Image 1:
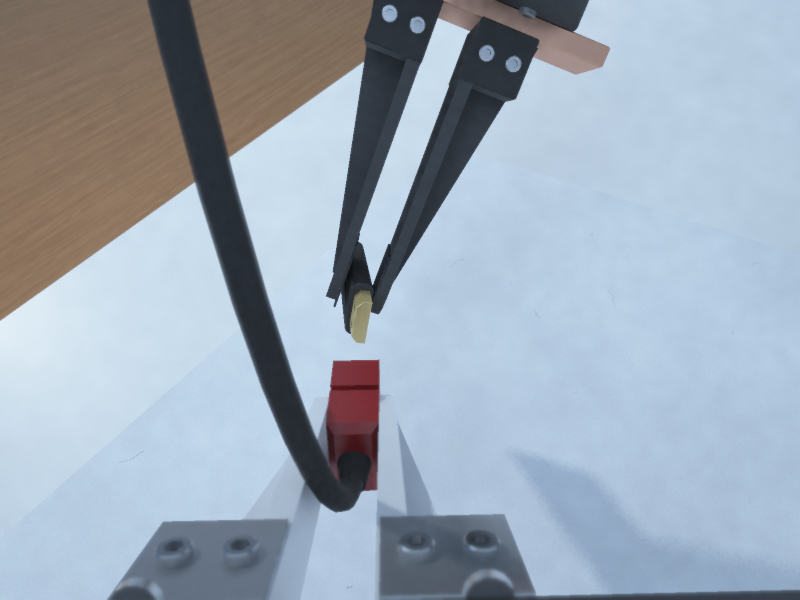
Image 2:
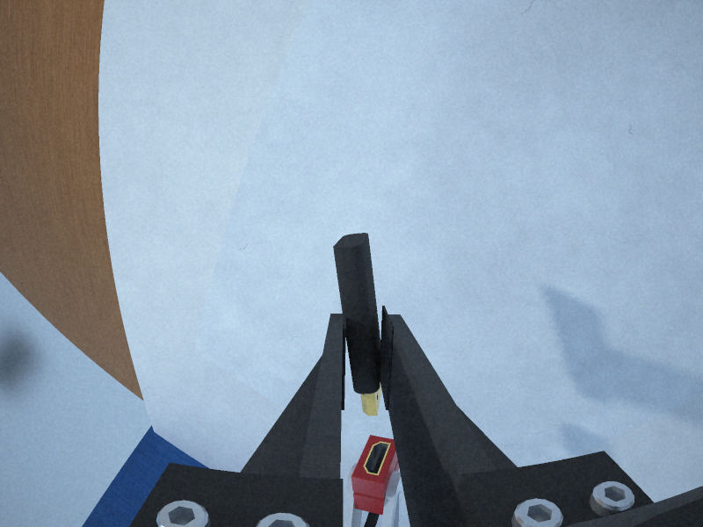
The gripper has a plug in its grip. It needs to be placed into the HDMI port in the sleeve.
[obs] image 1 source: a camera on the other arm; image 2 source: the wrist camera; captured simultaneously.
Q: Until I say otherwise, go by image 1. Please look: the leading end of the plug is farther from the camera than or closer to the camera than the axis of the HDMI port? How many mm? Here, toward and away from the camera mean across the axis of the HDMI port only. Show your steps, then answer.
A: Image 1: leading end at (361, 323), HDMI port at (358, 391)
Image 2: leading end at (372, 402), HDMI port at (376, 457)
Let g be the gap along the axis, d the offset away from image 1's camera, and s the offset to the right in image 1
s ≈ -0.1 mm
In image 1 it looks 20.4 mm out along the axis: 0.65 g - 0.76 d = 20.4
In image 2 it looks 16.9 mm out along the axis: 0.63 g + 0.75 d - 0.19 s = 16.9
Solving: g = 29.1 mm, d = -1.9 mm
Answer: 1.9 mm closer
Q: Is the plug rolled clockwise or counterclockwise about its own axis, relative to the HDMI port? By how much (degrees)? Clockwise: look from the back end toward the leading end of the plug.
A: 11 deg counterclockwise
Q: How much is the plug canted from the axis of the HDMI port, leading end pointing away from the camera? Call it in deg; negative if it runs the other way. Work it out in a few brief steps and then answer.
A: Leading end at (361, 323)
50 mm back along its center line: (351, 263)
If it were straight, that would be at (365, 250)
The difference has a component of 13.4 px farther from the camera
At about 2.35 px/mm, that's 13.4 / 2.35 = 5.7 mm
Its back end leans asin(5.7 / 50) = 7° that way, so its leading end points closer to the camera
Answer: -7
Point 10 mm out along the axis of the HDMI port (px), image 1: (359, 367)
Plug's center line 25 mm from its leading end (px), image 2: (363, 329)
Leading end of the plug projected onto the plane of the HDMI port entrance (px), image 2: (374, 461)
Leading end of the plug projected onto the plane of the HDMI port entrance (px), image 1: (357, 385)
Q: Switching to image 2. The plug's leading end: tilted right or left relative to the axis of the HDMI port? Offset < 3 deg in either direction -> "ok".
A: Right
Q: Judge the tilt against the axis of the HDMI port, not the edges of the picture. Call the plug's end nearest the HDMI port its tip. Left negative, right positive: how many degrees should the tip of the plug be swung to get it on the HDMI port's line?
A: -4°
